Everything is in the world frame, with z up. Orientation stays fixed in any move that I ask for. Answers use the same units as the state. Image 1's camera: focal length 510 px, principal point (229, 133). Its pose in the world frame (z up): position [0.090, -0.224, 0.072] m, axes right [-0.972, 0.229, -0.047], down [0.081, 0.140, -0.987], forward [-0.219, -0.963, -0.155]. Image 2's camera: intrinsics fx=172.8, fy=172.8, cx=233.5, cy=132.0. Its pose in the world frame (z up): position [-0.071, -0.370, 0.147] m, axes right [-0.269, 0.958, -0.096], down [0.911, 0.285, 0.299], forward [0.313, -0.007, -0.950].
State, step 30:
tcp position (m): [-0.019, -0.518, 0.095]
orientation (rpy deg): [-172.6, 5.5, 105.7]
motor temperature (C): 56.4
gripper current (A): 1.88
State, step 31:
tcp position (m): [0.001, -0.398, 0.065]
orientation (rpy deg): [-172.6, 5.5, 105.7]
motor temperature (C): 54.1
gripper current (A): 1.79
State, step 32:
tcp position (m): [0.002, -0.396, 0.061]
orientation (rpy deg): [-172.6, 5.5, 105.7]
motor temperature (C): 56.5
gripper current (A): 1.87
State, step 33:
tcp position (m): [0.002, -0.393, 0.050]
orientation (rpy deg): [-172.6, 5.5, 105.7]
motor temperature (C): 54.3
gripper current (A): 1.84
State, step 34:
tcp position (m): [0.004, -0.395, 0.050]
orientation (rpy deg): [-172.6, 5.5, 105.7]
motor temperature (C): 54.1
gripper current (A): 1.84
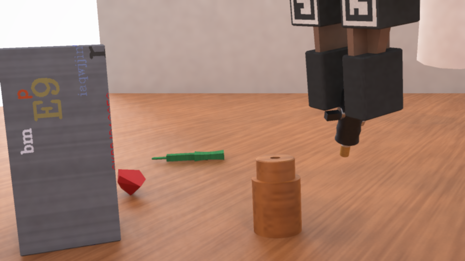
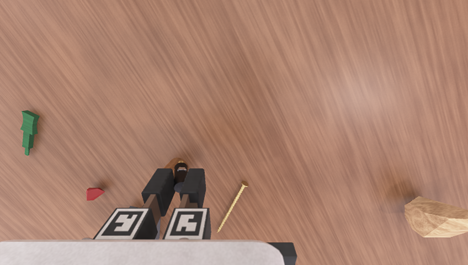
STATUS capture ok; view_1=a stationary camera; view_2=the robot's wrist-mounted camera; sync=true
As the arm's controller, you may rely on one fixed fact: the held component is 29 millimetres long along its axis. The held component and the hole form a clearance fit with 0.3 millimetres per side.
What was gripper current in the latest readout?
1.84 A

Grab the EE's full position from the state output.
[0.004, -0.395, 0.050]

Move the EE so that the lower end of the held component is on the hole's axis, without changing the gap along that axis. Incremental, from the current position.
[0.025, -0.010, 0.000]
